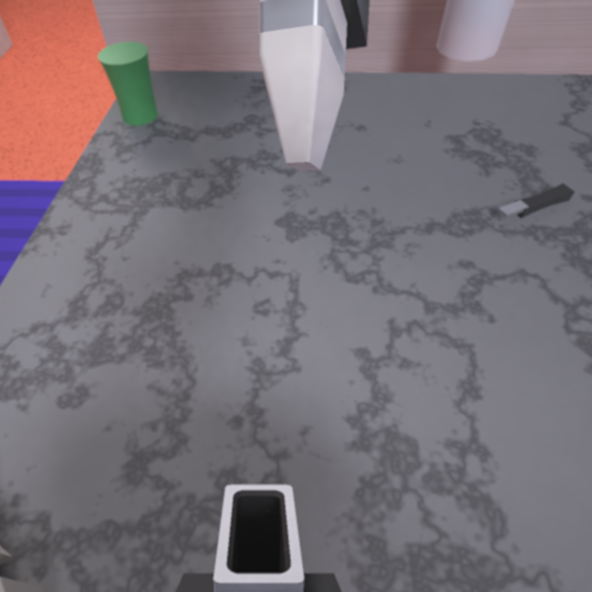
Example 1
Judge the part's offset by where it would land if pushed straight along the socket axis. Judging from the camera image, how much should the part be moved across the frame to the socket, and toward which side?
7.3 mm toward the left
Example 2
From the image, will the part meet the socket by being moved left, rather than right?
Yes
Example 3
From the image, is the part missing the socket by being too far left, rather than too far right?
No
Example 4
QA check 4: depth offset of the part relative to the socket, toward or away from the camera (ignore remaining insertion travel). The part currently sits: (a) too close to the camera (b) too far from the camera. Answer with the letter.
b
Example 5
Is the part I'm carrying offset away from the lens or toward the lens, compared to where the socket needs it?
It's offset away from the lens.
